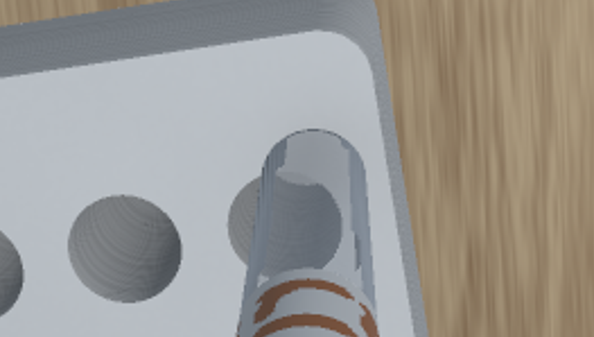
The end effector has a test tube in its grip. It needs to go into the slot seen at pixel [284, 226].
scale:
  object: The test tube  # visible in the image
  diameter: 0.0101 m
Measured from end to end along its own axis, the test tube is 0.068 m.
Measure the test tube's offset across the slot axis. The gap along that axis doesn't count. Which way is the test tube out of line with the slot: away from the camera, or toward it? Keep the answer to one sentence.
It is out of line toward the camera.
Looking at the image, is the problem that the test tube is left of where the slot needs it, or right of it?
It's right of it.
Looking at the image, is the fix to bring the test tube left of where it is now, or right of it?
The fix is to bring it left.
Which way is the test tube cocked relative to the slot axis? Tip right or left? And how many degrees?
Left, 3°
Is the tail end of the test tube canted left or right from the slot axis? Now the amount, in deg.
Right, 3°
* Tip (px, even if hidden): x=313, y=175
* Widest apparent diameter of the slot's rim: 115 px
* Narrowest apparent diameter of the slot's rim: 108 px
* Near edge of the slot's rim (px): x=296, y=173
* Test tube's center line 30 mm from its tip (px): x=308, y=310
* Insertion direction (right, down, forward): [0.02, -0.23, 0.97]
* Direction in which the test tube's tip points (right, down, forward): [-0.03, -0.26, 0.96]
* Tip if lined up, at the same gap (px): x=283, y=233
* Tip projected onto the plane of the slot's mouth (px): x=315, y=169
